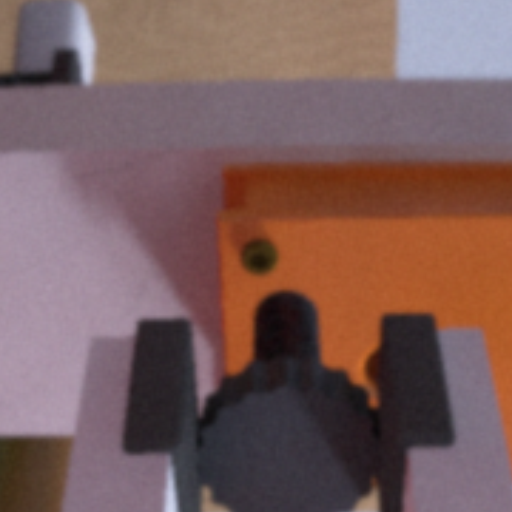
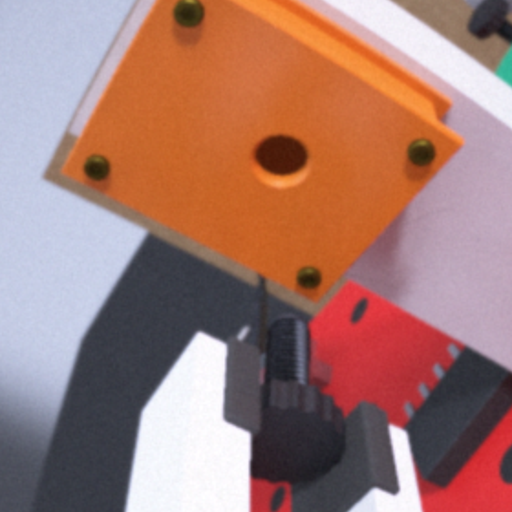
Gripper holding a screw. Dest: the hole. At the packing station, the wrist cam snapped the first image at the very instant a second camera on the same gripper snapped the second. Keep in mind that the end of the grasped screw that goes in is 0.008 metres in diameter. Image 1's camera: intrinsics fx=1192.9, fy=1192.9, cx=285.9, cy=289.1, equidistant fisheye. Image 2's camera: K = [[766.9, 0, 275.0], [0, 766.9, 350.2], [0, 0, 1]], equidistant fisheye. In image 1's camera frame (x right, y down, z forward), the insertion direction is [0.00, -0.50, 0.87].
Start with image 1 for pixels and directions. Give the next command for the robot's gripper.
Move the screw 13.8 mm to the right and 20.7 mm further from the camera. Then push it straight in.
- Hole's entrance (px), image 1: [397, 371]
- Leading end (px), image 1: [285, 316]
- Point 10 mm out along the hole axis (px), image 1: [402, 413]
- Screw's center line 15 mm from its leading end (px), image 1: [287, 390]
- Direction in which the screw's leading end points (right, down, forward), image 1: [-0.01, -0.53, 0.85]
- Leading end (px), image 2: [288, 329]
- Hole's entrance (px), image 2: [281, 161]
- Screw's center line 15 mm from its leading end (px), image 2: [286, 390]
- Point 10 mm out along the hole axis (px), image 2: [278, 192]
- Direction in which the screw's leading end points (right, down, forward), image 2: [0.04, -0.68, 0.73]
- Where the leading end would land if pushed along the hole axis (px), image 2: [292, 270]
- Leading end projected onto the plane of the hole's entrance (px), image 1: [286, 249]
